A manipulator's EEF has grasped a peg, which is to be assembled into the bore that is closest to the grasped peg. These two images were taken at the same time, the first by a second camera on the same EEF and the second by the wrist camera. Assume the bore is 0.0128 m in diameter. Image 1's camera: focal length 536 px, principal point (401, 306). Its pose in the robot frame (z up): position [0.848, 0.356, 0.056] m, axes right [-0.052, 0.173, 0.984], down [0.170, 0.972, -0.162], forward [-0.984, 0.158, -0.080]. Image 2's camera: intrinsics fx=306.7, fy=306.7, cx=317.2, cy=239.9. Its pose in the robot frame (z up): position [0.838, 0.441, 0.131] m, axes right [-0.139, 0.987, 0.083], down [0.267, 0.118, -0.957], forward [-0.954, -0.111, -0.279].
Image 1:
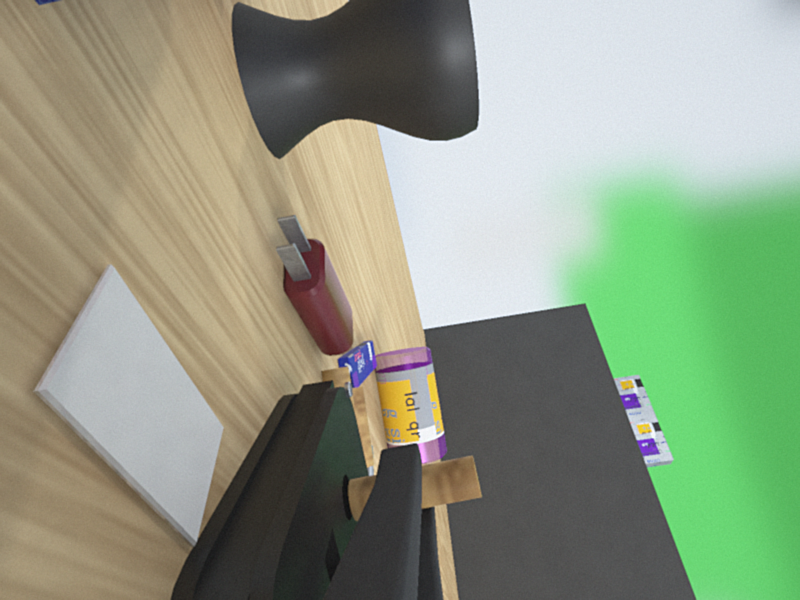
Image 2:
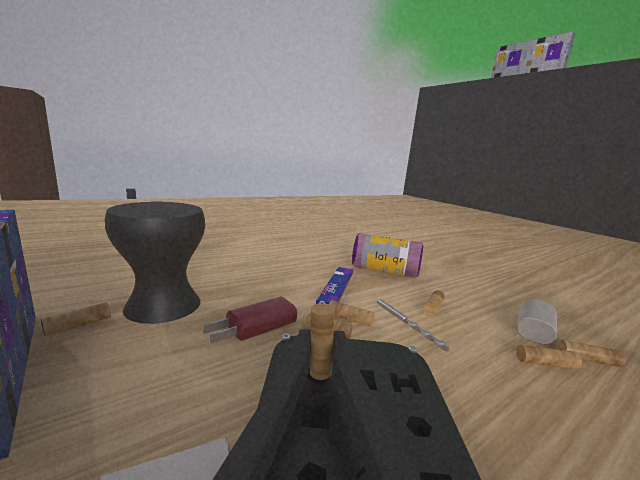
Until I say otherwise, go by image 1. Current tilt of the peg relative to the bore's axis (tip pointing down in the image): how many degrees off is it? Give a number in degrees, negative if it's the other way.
3

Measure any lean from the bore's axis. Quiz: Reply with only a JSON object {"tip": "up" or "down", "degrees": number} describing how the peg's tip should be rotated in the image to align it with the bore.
{"tip": "up", "degrees": 3}

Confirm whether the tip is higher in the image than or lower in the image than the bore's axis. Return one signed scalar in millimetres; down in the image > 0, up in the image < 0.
1

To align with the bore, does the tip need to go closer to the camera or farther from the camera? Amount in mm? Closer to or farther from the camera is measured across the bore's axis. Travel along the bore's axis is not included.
1 mm closer

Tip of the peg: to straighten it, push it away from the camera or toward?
Toward

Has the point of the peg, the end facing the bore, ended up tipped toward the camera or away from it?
Away from it
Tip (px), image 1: (354, 499)
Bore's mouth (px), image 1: (347, 497)
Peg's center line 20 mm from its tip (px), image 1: (420, 487)
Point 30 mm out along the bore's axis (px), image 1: (449, 483)
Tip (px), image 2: (320, 372)
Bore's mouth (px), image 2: (318, 374)
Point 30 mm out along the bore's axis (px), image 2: (323, 324)
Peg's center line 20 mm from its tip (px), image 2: (321, 338)
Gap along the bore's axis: 2 mm
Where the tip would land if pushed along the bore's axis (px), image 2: (320, 374)
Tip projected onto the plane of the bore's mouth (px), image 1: (348, 500)
